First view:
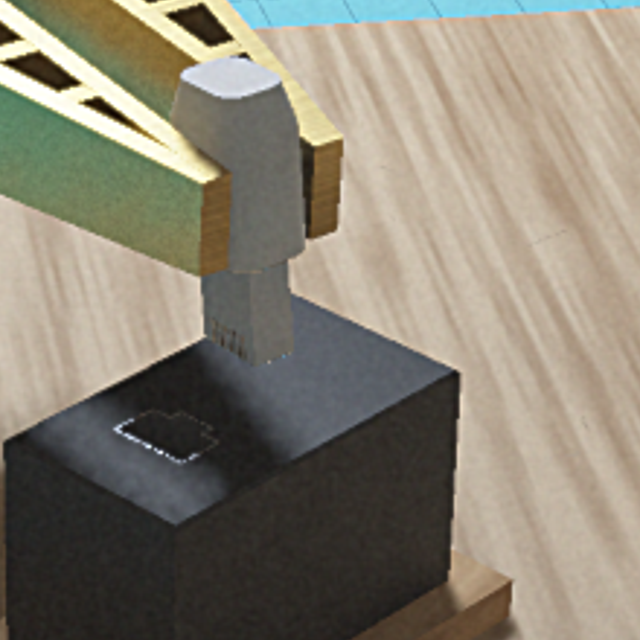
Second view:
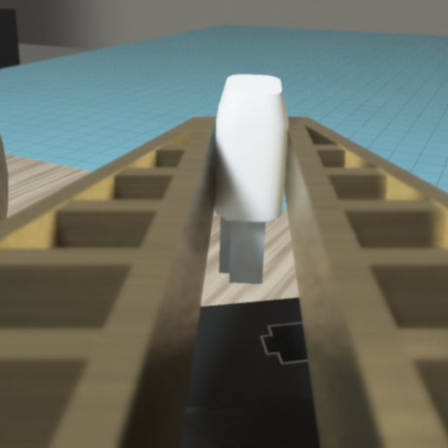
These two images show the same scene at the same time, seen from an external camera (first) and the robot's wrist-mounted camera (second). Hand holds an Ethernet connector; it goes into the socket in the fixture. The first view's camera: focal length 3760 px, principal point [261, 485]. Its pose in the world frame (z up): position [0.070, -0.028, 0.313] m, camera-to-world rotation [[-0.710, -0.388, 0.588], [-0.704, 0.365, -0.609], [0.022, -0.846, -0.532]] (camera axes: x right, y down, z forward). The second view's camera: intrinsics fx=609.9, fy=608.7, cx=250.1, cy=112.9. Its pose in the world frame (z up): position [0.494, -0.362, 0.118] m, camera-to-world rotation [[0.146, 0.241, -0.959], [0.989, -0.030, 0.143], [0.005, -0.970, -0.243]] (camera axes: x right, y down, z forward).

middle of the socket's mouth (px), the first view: [167, 436]
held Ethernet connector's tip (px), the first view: [249, 346]
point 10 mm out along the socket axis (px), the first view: [167, 373]
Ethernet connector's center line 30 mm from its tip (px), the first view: [235, 144]
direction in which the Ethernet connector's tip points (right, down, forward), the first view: [0.06, 0.87, 0.49]
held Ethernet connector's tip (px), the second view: [245, 267]
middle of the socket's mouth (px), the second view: [293, 342]
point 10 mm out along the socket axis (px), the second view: [294, 298]
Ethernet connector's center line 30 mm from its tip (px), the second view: [251, 132]
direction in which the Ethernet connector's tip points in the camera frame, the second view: [-0.04, 0.94, 0.33]
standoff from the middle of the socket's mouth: 13.7 mm
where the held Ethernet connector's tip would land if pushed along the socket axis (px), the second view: [245, 326]
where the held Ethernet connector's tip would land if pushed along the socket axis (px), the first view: [247, 432]
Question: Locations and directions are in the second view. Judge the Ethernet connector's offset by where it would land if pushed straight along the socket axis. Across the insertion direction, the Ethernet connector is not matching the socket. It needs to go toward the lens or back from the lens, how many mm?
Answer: Toward the lens, 5.1 mm.
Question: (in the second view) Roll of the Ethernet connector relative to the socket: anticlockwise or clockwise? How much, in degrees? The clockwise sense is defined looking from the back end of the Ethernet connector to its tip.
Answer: clockwise, 10°
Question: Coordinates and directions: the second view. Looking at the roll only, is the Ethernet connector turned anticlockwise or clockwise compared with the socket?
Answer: clockwise
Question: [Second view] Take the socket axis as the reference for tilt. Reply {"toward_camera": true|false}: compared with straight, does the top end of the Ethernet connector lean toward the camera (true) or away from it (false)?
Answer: {"toward_camera": true}
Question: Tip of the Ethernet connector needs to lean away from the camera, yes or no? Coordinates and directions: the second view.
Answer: No
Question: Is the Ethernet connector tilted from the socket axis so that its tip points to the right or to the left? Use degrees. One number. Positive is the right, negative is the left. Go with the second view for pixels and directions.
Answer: -2
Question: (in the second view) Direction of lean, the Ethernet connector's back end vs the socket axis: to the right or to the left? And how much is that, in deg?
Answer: right, 2°
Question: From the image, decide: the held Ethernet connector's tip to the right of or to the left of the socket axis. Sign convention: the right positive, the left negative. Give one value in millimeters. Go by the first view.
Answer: +11.1
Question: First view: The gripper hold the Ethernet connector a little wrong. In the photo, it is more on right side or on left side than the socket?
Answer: Right side
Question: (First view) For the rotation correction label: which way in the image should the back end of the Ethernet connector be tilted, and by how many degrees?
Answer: Right, 5°
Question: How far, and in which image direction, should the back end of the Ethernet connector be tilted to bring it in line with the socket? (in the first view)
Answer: 5° to the right
